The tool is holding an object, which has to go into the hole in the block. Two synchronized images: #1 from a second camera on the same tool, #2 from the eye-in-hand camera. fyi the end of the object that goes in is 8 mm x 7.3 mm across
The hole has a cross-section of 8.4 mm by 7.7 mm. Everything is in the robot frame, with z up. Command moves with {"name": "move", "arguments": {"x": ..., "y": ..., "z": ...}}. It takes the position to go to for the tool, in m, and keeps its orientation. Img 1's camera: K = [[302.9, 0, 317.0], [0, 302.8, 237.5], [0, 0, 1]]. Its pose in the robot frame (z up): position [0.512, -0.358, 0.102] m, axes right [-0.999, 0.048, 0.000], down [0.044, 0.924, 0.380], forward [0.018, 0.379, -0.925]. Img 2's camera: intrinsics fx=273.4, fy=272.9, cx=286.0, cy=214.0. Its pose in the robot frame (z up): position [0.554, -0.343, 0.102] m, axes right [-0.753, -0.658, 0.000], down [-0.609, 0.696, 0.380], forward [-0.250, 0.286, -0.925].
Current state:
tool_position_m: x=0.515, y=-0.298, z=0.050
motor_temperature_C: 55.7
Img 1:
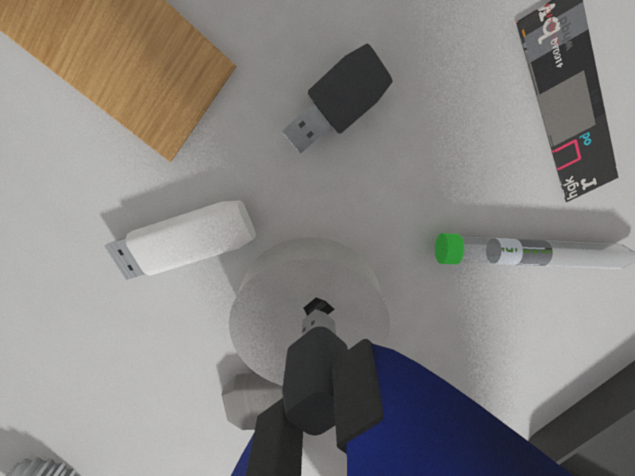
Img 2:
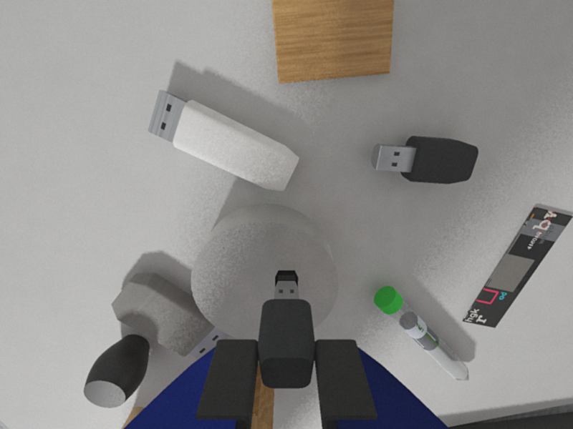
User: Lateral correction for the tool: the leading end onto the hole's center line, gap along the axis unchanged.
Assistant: {"name": "move", "arguments": {"x": 0.515, "y": -0.298, "z": 0.050}}
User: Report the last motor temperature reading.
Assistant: 55.7 C
